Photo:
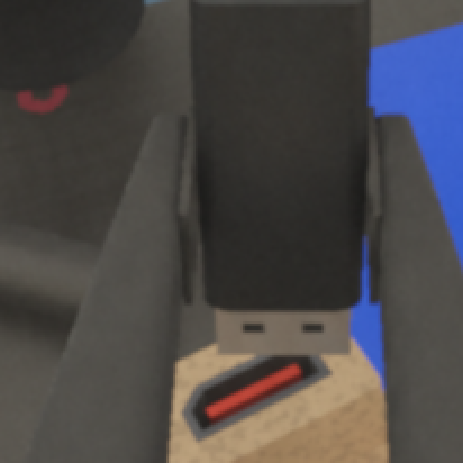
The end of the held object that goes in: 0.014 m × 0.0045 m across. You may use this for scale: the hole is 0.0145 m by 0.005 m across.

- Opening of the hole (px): [252, 386]
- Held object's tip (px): [284, 341]
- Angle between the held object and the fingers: 90 deg
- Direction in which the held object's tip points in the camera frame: [0.00, 0.80, 0.60]
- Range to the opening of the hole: 16.8 cm
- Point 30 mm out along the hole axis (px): [198, 197]
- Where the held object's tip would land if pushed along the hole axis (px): [295, 385]

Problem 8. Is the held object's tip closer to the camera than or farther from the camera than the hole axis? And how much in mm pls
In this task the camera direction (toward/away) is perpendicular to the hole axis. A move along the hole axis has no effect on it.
1.5 mm closer

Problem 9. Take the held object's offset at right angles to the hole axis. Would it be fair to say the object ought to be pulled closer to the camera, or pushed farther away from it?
pushed

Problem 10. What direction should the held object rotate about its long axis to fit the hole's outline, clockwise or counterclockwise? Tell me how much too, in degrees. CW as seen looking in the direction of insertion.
26 deg counterclockwise

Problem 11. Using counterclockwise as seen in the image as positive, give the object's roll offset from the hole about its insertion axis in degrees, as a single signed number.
-26

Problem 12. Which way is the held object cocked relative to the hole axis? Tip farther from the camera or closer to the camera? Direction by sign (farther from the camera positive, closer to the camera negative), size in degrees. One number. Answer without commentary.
-3

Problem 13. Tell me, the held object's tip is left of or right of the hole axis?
Right

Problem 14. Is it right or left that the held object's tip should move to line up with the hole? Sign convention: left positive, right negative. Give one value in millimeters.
4.6

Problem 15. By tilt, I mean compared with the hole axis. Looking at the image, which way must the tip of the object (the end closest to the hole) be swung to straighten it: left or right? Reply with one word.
right

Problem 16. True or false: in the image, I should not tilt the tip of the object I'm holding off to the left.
True
